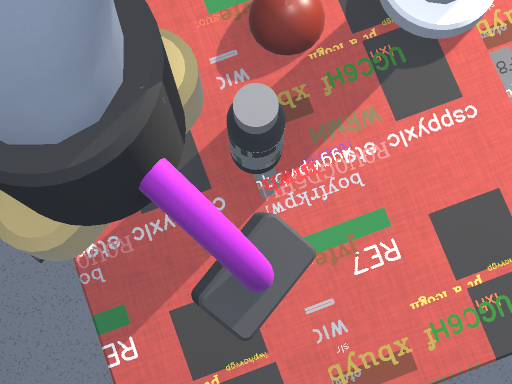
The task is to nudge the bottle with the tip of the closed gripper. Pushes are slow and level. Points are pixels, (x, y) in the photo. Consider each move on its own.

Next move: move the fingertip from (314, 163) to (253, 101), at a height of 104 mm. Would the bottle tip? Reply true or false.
true

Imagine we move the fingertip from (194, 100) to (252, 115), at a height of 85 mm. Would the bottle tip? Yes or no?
Yes

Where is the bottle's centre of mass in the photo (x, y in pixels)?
(256, 131)
